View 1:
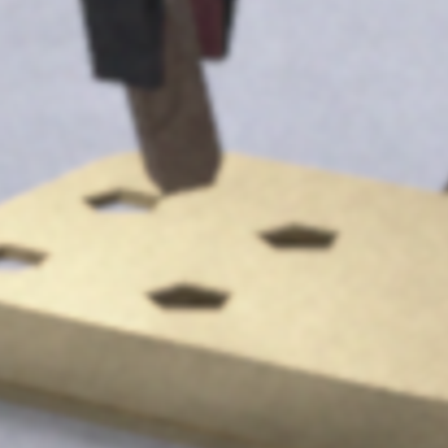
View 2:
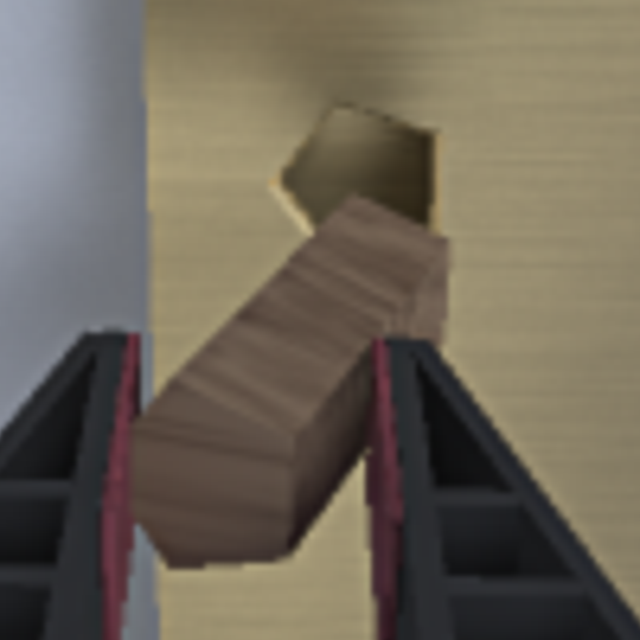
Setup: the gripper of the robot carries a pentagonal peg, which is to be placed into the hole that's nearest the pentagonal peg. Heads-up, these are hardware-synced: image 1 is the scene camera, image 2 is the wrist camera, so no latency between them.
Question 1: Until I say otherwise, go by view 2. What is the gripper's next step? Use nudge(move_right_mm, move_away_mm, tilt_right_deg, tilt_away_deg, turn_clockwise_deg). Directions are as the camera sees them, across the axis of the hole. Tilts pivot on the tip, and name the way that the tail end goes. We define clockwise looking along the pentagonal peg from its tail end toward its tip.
nudge(-0.1, 0.9, 19, 5, -1)
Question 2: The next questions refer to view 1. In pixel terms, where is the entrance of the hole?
(188, 297)
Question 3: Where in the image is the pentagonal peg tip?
(186, 173)
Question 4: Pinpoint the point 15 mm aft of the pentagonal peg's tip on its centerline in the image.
(167, 94)
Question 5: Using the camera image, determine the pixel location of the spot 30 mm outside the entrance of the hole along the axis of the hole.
(191, 116)
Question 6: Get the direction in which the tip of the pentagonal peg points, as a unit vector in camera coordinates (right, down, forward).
[0.21, 0.78, 0.60]
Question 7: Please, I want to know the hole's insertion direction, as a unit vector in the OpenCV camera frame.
[-0.01, 0.93, 0.37]
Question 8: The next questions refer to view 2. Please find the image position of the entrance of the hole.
(364, 186)
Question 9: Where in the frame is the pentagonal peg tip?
(376, 280)
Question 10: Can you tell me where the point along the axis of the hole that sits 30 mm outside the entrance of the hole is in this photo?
(381, 348)
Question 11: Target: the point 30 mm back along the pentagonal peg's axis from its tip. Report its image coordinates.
(227, 454)
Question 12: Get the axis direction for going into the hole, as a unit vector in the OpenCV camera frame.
[0.09, -0.43, 0.90]
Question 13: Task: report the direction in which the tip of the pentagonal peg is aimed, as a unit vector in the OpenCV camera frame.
[0.43, -0.37, 0.83]
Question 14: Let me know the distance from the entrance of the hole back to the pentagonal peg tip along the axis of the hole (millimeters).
20.6 mm
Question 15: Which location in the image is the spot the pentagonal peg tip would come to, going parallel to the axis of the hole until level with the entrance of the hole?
(364, 176)
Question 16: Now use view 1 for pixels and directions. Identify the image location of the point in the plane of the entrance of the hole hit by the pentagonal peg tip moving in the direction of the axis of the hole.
(184, 296)
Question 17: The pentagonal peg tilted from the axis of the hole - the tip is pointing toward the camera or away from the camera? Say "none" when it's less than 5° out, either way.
away
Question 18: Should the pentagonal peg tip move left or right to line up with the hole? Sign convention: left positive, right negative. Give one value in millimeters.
-0.7
